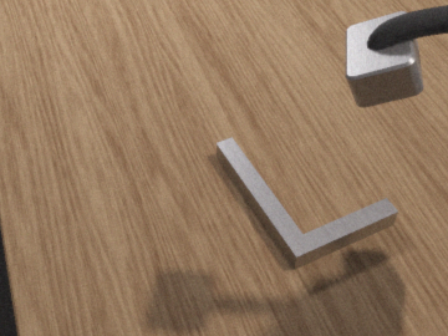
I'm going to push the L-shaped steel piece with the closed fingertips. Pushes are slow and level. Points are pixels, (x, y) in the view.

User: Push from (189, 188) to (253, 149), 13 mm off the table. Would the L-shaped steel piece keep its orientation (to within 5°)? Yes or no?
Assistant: No
